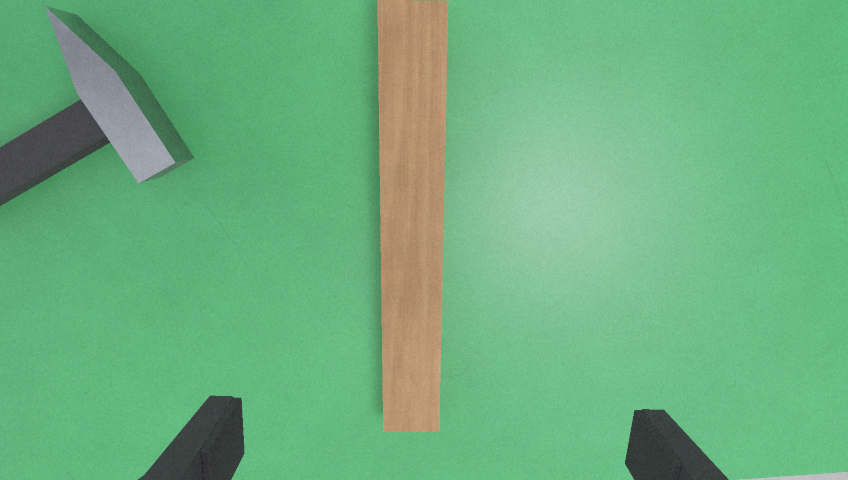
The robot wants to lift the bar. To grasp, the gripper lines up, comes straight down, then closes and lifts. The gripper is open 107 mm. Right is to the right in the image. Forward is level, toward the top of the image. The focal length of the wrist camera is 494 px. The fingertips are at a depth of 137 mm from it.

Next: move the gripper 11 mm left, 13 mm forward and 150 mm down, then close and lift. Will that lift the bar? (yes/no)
no
